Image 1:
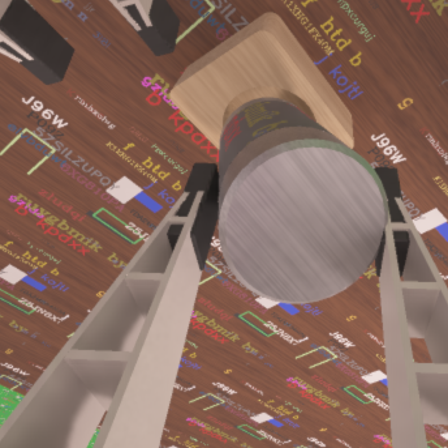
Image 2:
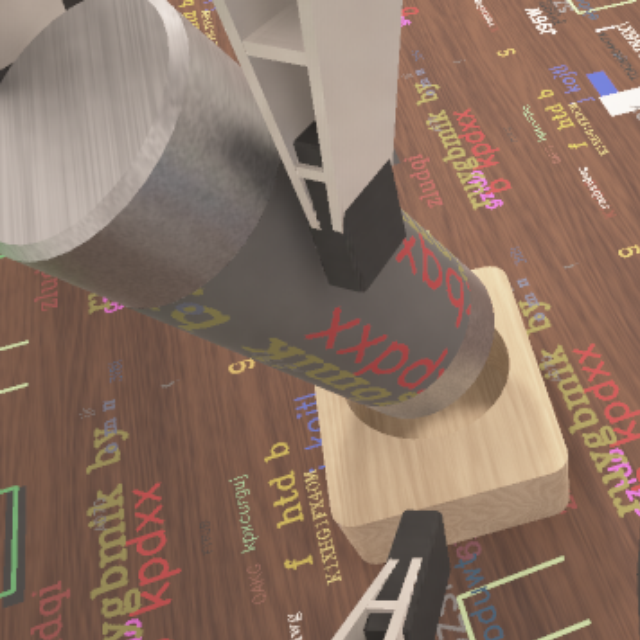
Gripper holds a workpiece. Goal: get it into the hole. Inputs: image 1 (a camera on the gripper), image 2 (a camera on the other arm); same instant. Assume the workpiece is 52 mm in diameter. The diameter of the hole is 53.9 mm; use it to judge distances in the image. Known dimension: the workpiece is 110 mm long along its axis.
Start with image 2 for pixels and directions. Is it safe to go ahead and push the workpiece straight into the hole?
No. Tilt the workpiece's rear end 25.2 deg to the right and 9.4 deg away from the viewer, pivoting on its leading end. Shift the workpiece 1.7 mm to the left and 2.3 mm toward the viewer. Then guide it straight in.
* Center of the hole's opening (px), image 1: [269, 128]
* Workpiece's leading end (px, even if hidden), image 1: [267, 143]
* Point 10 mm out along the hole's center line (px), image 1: [267, 138]
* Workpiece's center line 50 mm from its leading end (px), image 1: [280, 169]
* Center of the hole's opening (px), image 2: [426, 367]
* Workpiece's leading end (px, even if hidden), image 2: [423, 339]
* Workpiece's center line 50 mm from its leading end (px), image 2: [310, 269]
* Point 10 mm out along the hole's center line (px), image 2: [420, 348]
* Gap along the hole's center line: 11.0 mm
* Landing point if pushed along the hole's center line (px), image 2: [429, 361]
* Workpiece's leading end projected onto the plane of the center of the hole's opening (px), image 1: [270, 132]
